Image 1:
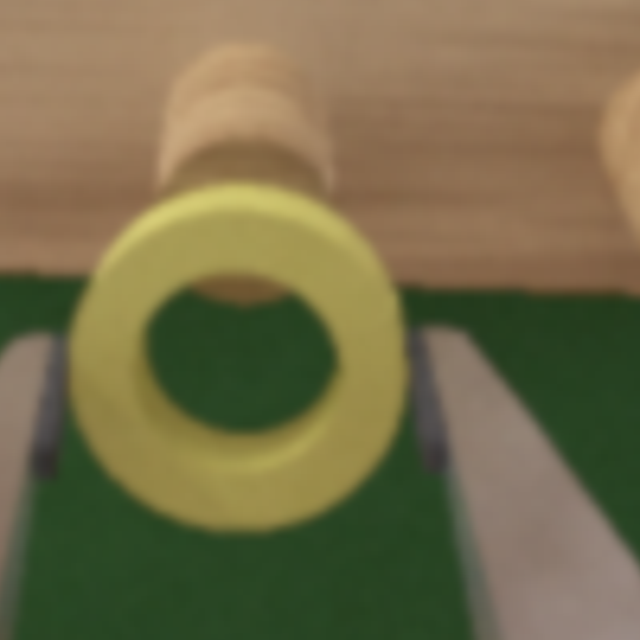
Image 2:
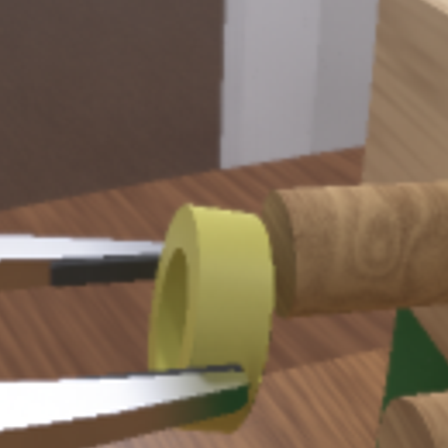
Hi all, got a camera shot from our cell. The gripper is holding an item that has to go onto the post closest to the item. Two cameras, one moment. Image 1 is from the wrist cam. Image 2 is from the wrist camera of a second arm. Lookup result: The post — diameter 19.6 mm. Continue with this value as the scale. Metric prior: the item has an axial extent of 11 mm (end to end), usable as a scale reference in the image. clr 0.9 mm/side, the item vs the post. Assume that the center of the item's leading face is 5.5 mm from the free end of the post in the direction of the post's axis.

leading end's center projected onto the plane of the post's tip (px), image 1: [242, 318]
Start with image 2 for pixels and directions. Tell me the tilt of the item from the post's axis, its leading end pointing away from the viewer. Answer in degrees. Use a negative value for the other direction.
3
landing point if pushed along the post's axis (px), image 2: [273, 321]
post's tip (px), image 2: [277, 254]
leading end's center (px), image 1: [242, 342]
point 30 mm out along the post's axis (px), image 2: [79, 269]
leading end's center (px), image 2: [239, 324]
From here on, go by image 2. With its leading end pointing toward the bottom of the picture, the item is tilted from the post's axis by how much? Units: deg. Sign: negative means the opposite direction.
11
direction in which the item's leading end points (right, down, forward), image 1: [0.06, -0.24, 0.97]
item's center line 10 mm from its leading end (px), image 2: [176, 317]
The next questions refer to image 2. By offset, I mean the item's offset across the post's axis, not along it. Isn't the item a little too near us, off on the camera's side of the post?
No
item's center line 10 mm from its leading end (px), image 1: [236, 370]
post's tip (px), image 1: [245, 221]
